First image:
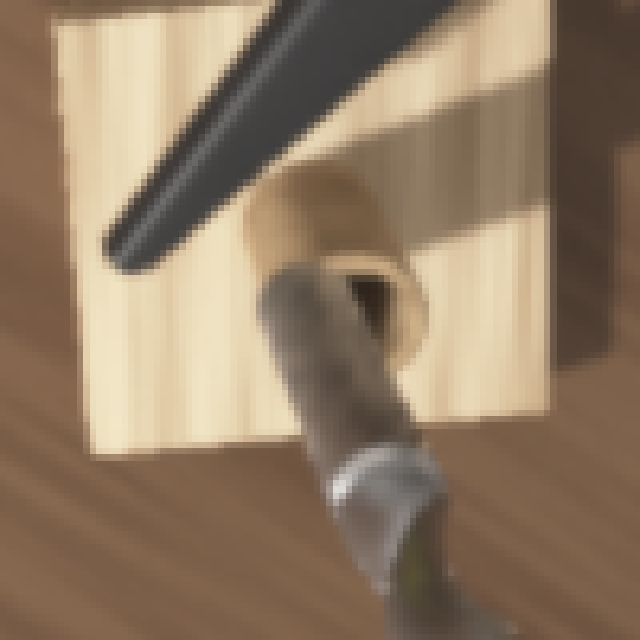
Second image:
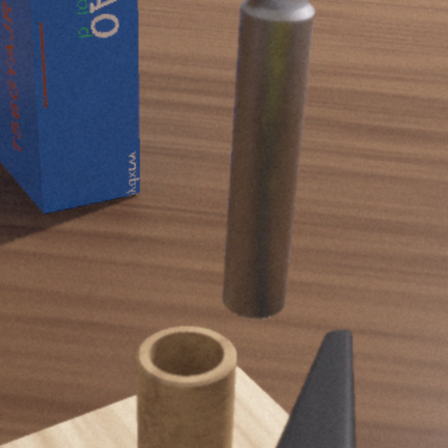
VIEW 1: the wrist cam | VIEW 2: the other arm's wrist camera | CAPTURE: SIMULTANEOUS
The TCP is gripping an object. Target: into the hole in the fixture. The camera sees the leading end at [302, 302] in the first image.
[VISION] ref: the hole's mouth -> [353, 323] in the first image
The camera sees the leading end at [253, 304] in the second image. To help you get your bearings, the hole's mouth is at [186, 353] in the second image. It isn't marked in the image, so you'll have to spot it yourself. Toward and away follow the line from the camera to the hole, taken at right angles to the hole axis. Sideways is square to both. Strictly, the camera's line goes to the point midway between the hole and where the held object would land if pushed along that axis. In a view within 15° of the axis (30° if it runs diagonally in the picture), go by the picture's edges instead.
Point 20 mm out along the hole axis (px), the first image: [397, 424]
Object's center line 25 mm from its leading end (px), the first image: [356, 424]
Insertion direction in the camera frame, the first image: [0.03, -0.44, 0.90]
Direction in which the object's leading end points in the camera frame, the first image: [0.03, -0.40, 0.92]
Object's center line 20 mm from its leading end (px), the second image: [265, 159]
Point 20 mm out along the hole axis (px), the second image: [188, 215]
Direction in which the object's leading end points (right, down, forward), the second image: [-0.09, 0.85, 0.52]
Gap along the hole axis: 0.92 cm
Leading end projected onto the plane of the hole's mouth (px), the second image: [250, 365]
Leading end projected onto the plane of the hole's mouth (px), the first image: [285, 260]
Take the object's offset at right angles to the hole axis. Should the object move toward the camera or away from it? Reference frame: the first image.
away
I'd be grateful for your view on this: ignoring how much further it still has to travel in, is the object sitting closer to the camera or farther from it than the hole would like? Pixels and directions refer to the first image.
closer
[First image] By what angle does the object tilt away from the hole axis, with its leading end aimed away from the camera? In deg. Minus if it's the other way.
2
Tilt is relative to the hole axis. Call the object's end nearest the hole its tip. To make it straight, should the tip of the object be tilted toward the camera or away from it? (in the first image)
The tip should be tilted 2° toward the camera.
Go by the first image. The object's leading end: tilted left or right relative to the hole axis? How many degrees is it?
1° left
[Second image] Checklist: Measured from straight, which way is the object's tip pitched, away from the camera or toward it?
The tip is pitched 2° away from the camera.
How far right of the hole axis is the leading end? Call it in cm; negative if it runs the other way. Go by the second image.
0.81
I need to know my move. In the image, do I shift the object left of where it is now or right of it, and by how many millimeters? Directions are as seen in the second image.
Left of it, 8.1 mm
